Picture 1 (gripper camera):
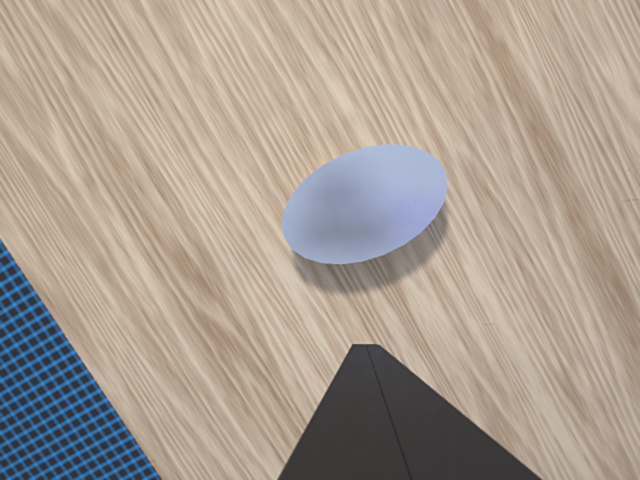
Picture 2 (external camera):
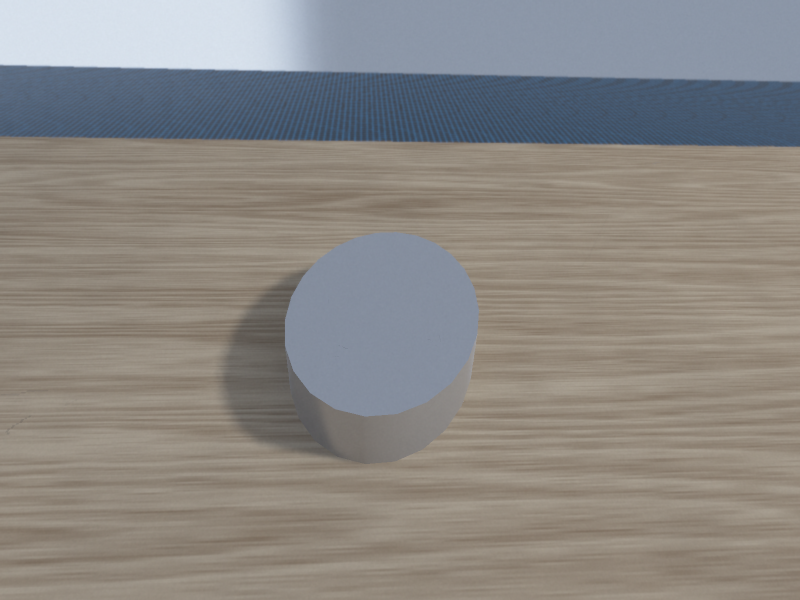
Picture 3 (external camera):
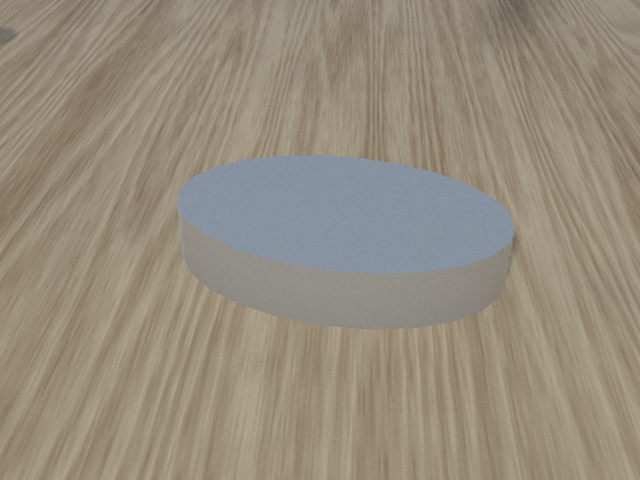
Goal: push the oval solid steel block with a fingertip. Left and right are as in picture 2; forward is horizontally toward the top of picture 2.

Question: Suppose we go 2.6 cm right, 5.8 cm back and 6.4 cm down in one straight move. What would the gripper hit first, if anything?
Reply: Nothing
